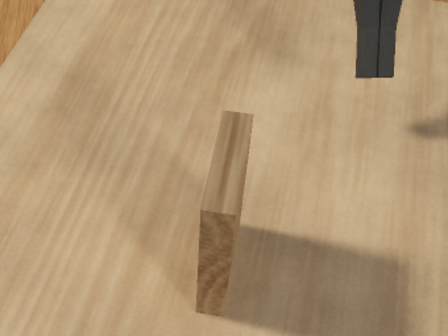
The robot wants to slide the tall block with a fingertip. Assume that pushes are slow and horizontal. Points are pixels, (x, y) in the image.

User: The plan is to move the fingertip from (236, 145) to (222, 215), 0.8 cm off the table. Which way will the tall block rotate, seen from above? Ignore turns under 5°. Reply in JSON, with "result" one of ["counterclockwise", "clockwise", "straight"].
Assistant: {"result": "straight"}

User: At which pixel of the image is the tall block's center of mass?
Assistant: (223, 218)
